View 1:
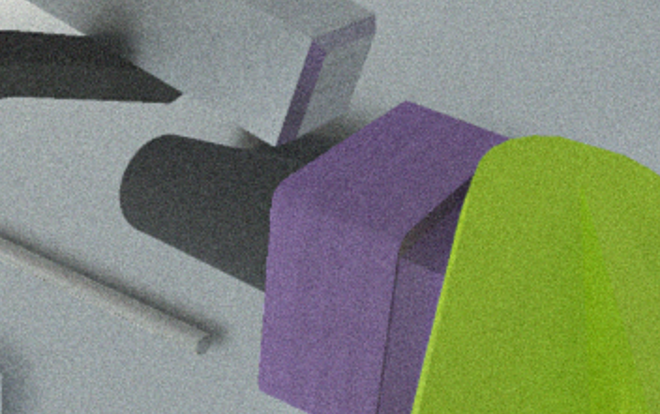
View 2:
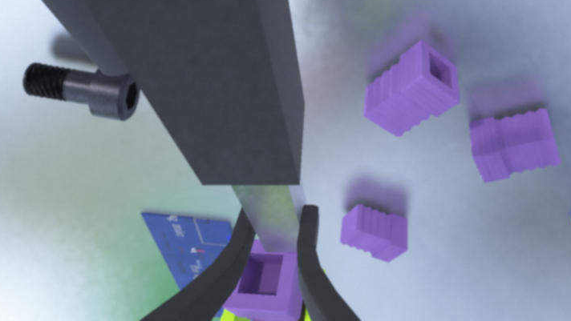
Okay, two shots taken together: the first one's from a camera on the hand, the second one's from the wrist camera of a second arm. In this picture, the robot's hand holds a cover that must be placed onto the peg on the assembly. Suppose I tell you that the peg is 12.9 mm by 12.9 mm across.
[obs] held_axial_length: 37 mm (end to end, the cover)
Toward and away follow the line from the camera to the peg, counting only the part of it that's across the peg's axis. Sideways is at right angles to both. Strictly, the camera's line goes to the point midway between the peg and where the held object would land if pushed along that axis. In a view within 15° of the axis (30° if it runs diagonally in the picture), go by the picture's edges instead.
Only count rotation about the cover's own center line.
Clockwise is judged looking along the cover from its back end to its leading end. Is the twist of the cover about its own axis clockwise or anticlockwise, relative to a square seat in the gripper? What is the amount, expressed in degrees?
0 degrees

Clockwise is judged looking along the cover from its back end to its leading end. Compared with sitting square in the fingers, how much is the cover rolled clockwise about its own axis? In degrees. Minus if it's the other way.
0
